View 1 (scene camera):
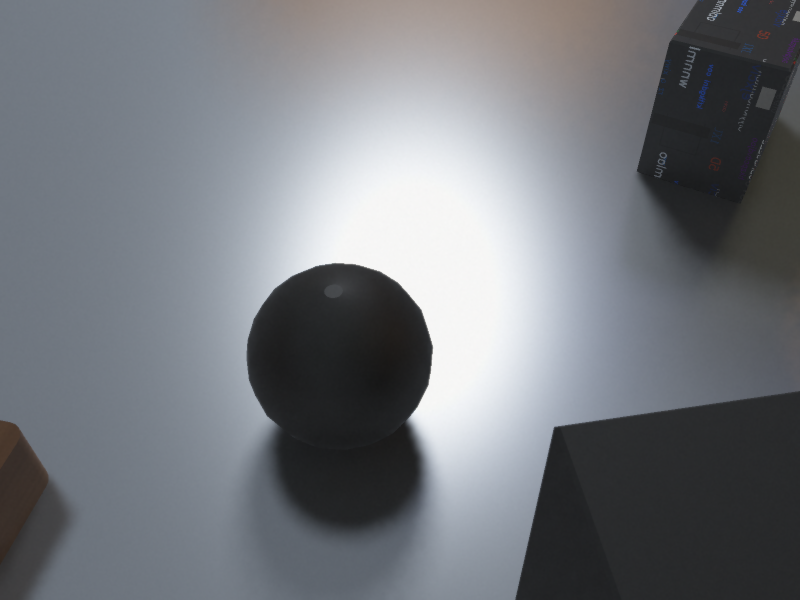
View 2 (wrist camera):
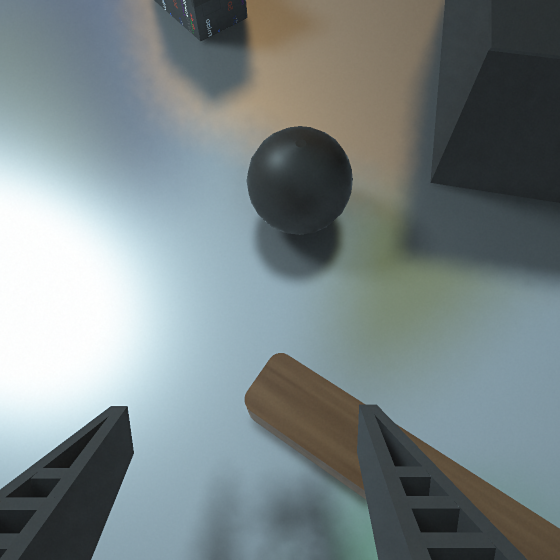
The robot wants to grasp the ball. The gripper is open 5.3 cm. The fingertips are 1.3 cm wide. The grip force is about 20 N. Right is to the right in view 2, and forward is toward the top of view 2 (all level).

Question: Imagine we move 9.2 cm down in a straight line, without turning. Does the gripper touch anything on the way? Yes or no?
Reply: Yes
